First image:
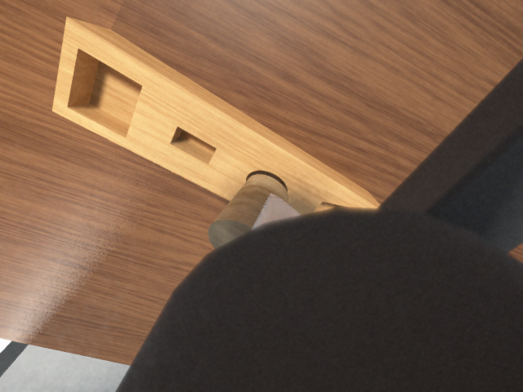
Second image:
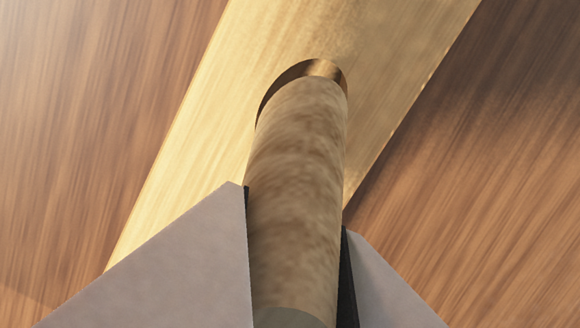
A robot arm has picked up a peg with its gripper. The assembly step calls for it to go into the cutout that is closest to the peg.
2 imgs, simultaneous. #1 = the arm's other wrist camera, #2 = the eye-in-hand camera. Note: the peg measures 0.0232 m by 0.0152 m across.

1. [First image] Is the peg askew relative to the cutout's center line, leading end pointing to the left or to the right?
right
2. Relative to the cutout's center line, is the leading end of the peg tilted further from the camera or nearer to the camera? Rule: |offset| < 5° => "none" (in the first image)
further
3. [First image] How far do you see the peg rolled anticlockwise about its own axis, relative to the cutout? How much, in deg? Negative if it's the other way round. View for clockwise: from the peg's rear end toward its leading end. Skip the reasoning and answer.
1
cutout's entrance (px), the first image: (267, 186)
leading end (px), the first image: (267, 191)
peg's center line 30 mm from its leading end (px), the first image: (255, 218)
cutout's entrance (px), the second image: (300, 114)
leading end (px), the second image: (300, 126)
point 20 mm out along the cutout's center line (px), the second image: (302, 163)
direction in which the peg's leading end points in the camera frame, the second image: [0.11, -0.64, 0.76]
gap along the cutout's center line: 0.58 cm
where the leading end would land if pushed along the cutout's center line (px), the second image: (299, 113)
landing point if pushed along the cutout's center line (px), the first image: (267, 186)
